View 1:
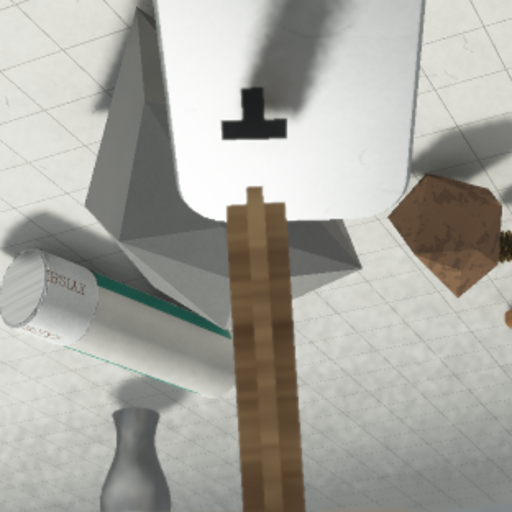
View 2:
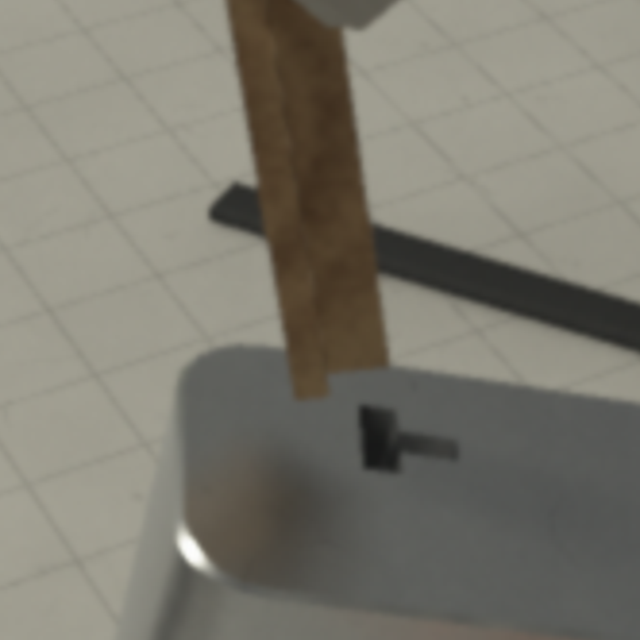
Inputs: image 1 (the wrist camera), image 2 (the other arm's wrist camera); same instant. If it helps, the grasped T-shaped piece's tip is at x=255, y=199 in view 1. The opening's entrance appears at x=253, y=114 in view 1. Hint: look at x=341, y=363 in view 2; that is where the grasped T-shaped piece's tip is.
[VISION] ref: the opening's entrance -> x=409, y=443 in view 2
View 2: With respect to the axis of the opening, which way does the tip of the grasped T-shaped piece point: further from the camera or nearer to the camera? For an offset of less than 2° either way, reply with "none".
further

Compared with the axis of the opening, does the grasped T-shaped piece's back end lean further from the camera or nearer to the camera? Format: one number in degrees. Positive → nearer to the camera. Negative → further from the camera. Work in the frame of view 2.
7

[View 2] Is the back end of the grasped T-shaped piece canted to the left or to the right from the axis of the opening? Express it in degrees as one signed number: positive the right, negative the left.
-19

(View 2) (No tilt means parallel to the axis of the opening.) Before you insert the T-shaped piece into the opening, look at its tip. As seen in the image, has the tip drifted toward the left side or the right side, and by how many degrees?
The right side, 19 degrees

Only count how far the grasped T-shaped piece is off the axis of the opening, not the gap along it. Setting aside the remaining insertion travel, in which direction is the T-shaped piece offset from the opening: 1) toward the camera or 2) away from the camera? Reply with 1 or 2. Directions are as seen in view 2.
1

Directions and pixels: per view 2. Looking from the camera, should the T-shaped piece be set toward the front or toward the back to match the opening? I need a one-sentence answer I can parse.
It should be set toward the back.
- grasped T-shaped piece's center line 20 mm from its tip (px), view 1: x=264, y=349
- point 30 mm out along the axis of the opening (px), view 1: x=254, y=301
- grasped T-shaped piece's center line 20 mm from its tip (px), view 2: x=310, y=168
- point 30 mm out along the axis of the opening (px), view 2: x=501, y=149
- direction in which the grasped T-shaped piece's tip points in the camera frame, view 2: [0.09, 0.75, 0.66]
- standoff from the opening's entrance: 0.71 cm
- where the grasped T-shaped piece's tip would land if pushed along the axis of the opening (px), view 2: x=322, y=429
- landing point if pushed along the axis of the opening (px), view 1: x=254, y=158

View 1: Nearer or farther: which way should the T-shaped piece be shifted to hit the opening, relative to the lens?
Nearer

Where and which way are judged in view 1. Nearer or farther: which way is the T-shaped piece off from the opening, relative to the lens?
Farther
